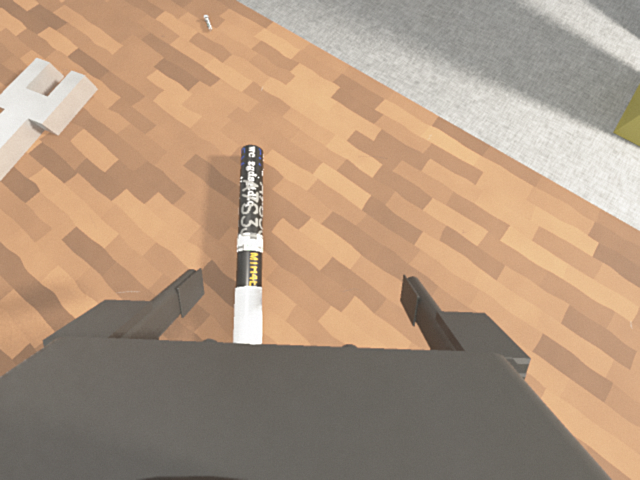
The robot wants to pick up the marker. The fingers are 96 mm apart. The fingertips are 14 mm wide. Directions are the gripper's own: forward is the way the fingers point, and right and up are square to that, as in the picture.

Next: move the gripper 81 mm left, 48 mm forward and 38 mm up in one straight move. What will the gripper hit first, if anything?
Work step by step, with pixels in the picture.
Path of the gripper's tip: (301, 284) to (177, 189)
Height above the table: 46 mm to 29 mm
Nothing is in the way.
Answer: Nothing
